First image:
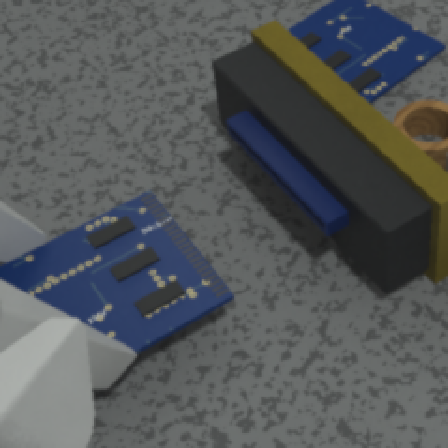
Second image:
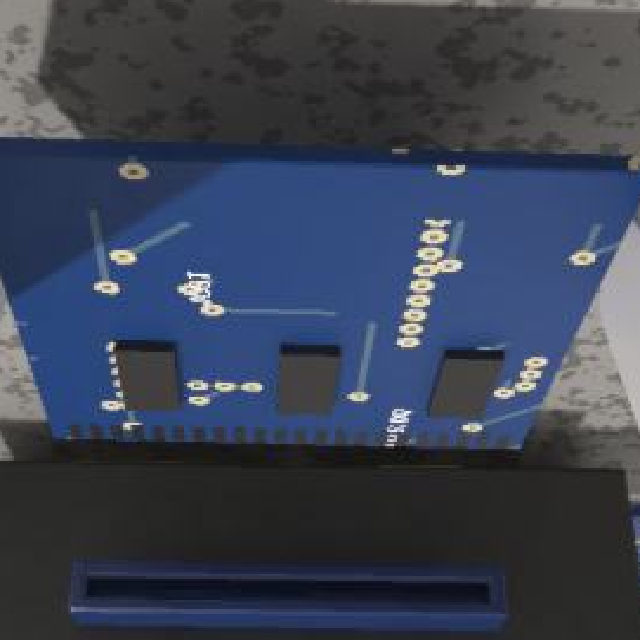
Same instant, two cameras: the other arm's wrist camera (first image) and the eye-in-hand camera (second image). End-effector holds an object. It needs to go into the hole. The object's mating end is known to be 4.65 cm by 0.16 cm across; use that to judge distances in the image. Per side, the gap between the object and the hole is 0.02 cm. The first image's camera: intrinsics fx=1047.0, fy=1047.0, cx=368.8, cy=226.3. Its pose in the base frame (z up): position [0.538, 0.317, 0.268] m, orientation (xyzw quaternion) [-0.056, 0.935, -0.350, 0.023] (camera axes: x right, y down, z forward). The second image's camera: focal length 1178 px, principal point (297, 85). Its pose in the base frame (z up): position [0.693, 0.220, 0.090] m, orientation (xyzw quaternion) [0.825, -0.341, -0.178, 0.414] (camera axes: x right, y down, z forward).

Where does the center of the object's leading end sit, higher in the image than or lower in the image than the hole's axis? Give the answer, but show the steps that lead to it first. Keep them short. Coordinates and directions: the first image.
Leading end at (190, 241), hole at (274, 176)
Gap along the axis ≈ 28.5 mm
Pushed straight in, it lands at (277, 195)
Its miss has a component of 18.2 px toward the bottom of the picture
Scale that way ≈ 3.55 px/mm
Offset = 18.2 / 3.55 = 5.1 mm
Answer: lower
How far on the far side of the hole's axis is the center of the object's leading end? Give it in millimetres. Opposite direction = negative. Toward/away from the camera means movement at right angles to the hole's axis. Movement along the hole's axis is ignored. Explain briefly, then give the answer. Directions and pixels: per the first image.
The first image: leading end at (190, 241), hole at (274, 176)
The second image: leading end at (287, 436), hole at (288, 587)
Let g be the gap along the axis, d the offset away from the first image's camera, and s the offset downward in the first image
s ≈ 5.1 mm
In the first image it looks 28.6 mm out along the axis: 0.94 g + 0.34 d = 28.6
In the second image it looks 13.9 mm out along the axis: 0.23 g + 0.75 d + 0.61 s = 13.9
Solving: g = 28.4 mm, d = 5.7 mm
Answer: +5.7
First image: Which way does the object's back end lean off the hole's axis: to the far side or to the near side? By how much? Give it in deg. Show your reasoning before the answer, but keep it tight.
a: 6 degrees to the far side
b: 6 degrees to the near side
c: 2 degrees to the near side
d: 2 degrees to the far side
If it were straight, the object would be seen about 76° from end-on
It's seen about 78° from end-on
Its back end leans 78 - 76 = 2° to the far side, so its leading end points to the near side
Answer: d
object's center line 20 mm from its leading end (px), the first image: (125, 276)
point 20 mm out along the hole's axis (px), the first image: (213, 208)
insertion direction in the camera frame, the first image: [0.80, -0.46, 0.39]
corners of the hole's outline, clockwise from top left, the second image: (88, 576), (488, 581), (490, 599), (86, 593)
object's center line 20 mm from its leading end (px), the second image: (294, 348)
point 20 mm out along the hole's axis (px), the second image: (289, 539)
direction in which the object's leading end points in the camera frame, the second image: [-0.04, 0.62, 0.79]
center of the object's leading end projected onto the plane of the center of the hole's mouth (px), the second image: (286, 520)
